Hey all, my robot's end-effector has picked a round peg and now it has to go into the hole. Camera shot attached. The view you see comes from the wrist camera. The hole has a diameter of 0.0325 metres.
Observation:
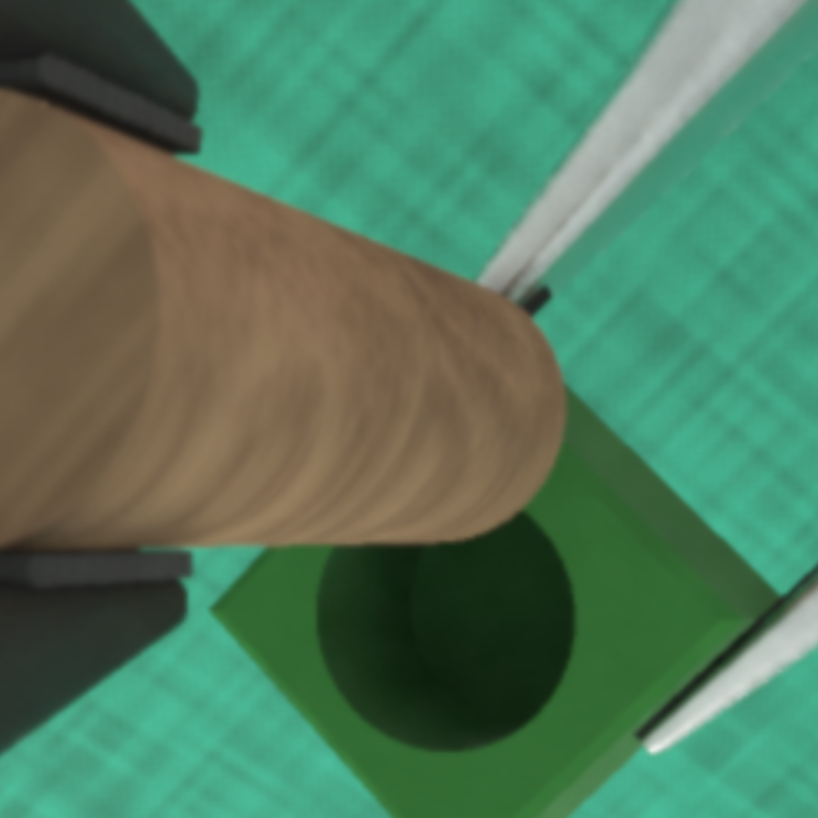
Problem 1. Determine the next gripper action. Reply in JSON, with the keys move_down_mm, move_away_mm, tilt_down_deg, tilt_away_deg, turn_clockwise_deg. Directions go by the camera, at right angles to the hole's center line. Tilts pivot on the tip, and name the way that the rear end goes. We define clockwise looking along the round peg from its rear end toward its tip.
{"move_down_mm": 24.7, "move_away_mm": -1.2, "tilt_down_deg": 0, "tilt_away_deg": 0, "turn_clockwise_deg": 0}
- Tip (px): [436, 410]
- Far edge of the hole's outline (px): [315, 610]
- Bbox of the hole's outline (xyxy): [316, 482, 574, 751]
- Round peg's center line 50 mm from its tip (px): [272, 380]
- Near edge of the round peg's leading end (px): [565, 410]
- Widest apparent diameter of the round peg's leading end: 263 px
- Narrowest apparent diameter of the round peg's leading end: 248 px
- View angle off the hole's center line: 18°
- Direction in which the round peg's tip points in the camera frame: [0.42, 0.00, 0.91]
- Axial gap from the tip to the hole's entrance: 0.2 mm
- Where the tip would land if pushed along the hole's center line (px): [436, 410]
